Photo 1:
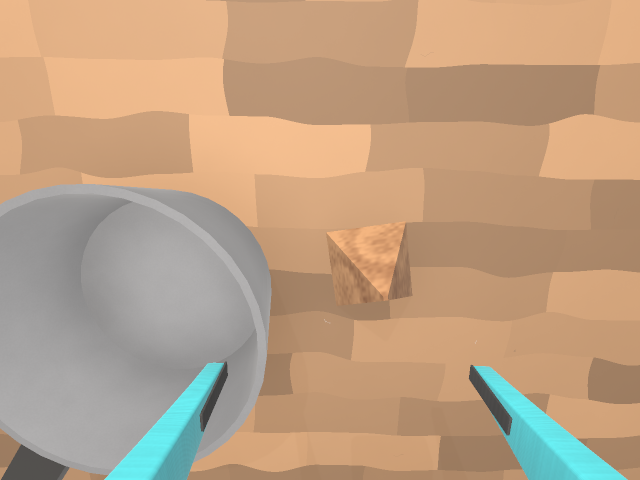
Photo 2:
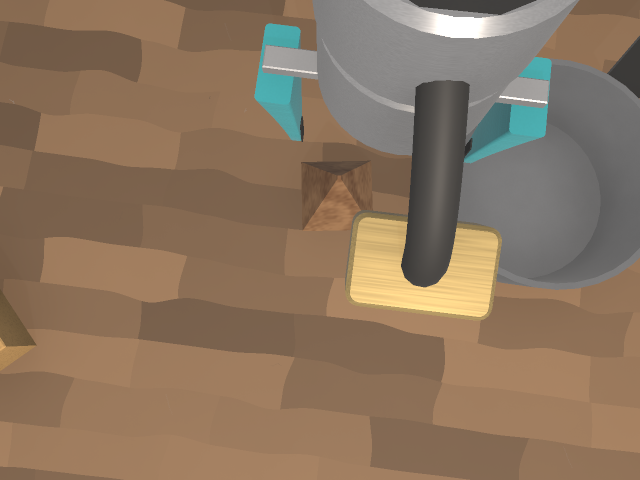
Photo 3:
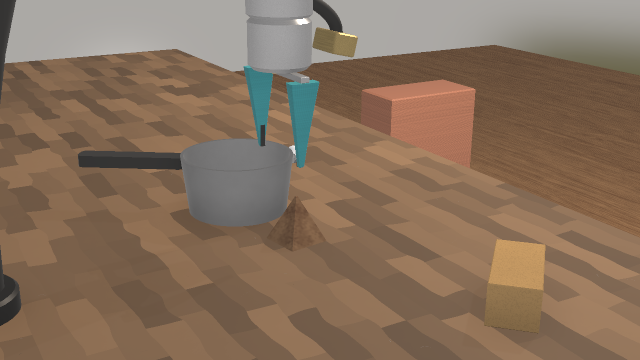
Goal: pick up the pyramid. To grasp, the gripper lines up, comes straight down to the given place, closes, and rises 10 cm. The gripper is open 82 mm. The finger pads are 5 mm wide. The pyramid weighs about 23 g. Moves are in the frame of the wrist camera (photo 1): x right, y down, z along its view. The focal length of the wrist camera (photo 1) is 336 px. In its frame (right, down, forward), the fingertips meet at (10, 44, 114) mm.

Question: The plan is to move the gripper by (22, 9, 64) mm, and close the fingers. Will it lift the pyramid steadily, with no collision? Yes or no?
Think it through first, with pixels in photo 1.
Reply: Open fingertips: (302, 339) and (456, 341)
Their height above the table: 31 mm
Way in: clear.
Between the pads: nothing. They close 19 mm to the side of it.
Answer: No

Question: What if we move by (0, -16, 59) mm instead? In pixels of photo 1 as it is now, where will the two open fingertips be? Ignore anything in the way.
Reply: (259, 294) and (418, 296)

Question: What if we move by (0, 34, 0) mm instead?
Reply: (227, 468) and (469, 471)

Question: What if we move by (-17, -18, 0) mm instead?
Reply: (178, 315) and (420, 318)

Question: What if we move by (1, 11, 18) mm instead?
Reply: (243, 379) and (452, 382)

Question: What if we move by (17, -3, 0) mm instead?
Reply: (278, 359) and (520, 362)

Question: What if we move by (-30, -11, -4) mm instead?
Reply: (132, 339) and (382, 342)

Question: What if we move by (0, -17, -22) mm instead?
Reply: (205, 336) and (505, 340)
